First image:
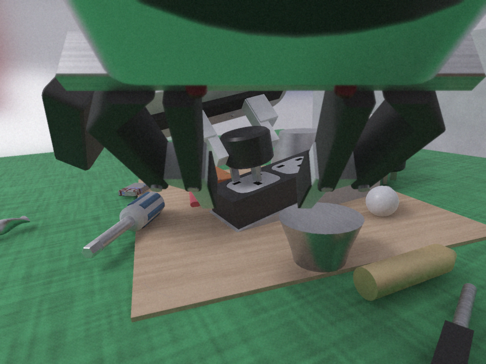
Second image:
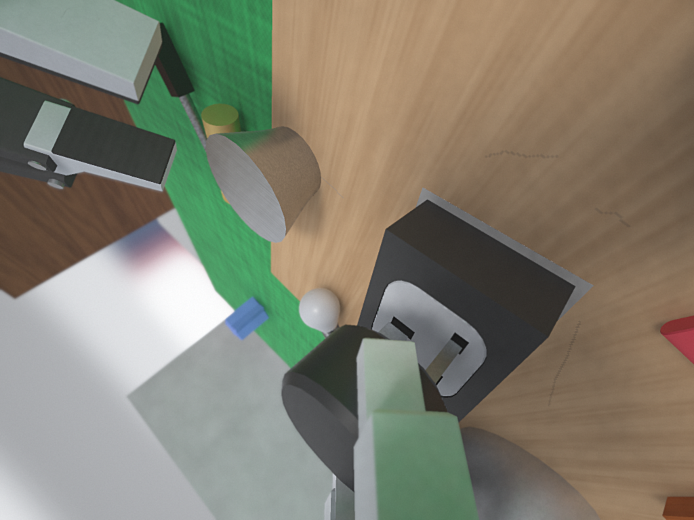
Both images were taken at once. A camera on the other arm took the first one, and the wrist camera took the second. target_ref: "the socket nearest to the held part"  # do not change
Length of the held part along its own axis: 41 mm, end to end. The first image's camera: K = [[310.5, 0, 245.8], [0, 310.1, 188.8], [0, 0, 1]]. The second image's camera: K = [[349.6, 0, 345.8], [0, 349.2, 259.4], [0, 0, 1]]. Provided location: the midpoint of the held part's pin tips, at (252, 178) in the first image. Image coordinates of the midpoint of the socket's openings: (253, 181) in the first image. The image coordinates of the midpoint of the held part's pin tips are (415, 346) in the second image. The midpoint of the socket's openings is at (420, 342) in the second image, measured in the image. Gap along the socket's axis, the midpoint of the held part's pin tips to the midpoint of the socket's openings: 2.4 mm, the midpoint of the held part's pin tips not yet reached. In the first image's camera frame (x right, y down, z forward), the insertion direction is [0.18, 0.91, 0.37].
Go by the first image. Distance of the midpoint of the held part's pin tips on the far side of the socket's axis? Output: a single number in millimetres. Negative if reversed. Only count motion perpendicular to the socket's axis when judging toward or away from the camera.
-0.2
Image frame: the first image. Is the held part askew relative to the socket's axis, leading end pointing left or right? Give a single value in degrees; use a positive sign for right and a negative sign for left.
0
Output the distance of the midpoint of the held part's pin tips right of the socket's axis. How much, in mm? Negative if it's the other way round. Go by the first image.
0.1
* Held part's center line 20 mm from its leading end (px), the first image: (248, 156)
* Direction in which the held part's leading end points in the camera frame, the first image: [0.18, 0.91, 0.37]
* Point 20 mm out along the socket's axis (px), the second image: (384, 383)
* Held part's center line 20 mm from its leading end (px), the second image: (378, 388)
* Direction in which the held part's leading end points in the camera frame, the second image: [0.66, -0.47, 0.59]
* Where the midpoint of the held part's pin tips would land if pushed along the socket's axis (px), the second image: (419, 341)
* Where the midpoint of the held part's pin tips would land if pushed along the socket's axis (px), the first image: (253, 181)
